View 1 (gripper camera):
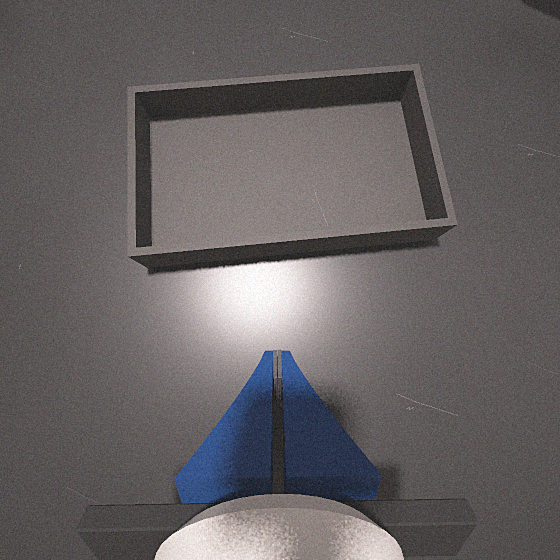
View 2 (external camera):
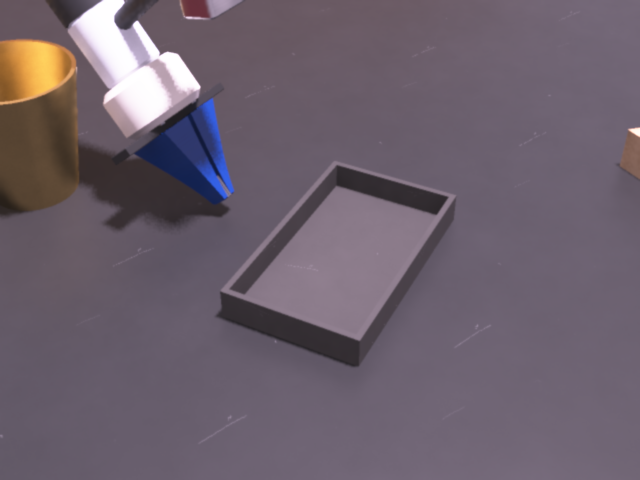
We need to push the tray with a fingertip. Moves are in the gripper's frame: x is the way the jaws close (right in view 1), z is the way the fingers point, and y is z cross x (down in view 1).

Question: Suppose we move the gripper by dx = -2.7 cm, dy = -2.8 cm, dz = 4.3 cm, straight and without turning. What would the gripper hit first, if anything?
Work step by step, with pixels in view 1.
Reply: Path of the gripper's tip: (277, 360) to (228, 267)
Height above the table: 1.2 cm to -0.3 cm
After 3.0 cm, a finger hits the table at (252, 319).
Answer: The table
